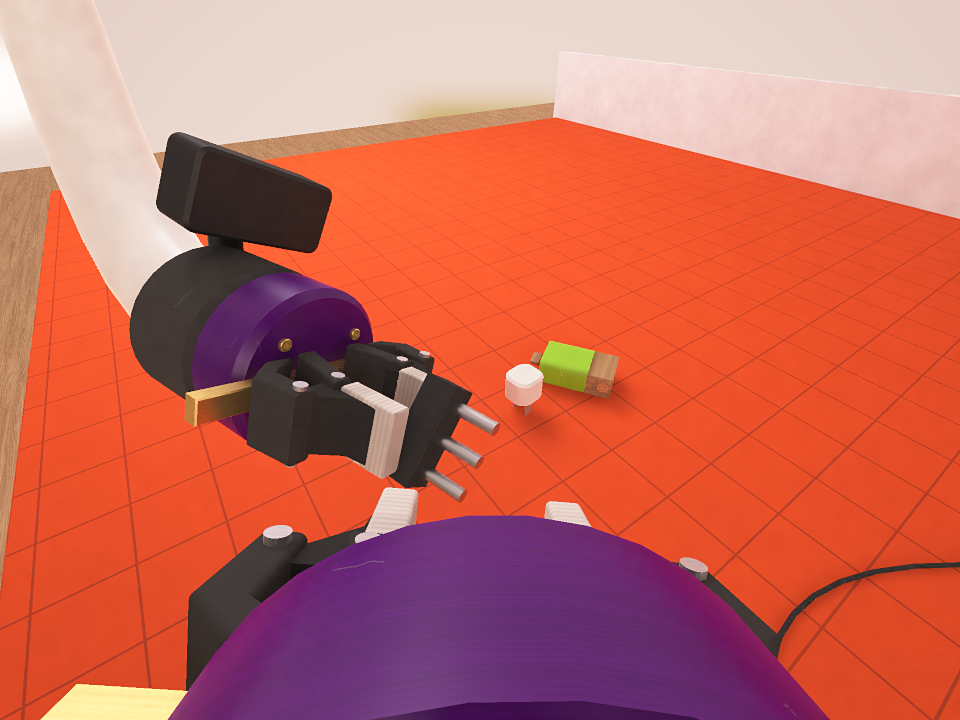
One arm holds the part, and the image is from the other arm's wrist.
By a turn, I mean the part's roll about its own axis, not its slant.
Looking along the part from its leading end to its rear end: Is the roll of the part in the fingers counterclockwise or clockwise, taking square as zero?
Clockwise
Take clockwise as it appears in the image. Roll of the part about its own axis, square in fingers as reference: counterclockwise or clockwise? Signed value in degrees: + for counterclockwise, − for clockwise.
-22.4
